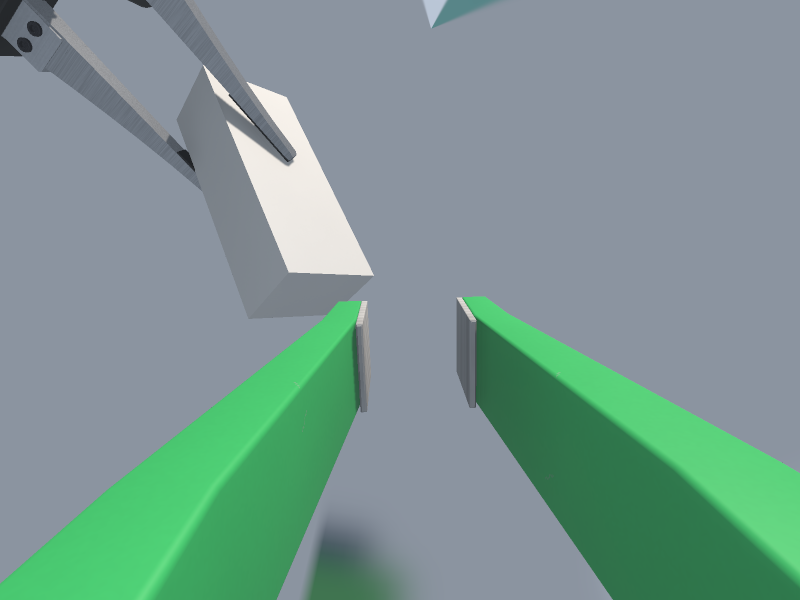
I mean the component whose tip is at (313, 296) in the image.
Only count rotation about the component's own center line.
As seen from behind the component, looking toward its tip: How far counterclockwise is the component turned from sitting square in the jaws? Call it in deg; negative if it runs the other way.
-13

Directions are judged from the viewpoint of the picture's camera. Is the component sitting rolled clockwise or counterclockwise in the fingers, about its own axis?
counterclockwise
